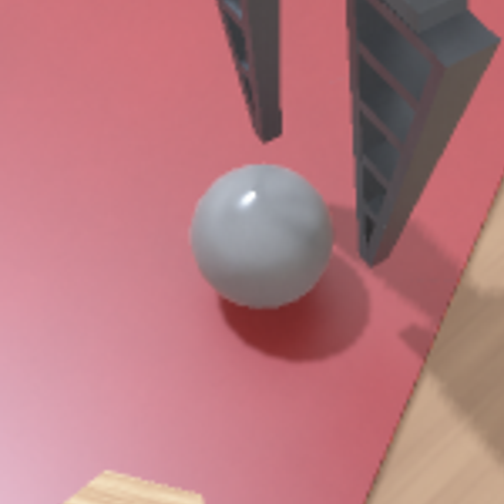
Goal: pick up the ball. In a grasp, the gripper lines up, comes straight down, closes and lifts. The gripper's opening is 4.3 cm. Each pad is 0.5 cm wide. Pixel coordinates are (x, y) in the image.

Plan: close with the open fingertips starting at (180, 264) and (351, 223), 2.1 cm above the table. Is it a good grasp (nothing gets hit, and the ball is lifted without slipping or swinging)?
Yes
